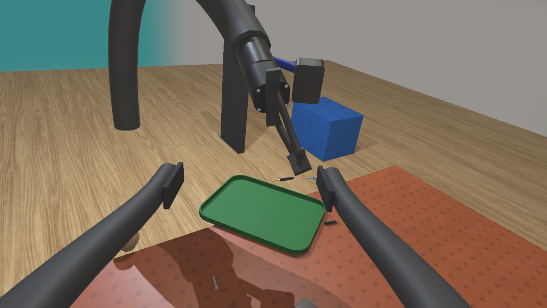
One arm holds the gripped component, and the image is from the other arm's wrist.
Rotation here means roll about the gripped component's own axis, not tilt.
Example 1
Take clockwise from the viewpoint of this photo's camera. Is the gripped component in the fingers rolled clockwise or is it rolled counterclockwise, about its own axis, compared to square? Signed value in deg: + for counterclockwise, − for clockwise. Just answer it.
19.9

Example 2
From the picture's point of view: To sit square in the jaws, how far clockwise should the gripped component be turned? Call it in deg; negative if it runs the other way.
19.9

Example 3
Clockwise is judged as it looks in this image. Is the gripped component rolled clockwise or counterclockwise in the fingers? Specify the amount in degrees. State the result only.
19.9 degrees counterclockwise

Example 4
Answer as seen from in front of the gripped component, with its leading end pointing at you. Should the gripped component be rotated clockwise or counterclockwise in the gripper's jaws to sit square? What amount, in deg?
19.9 degrees clockwise
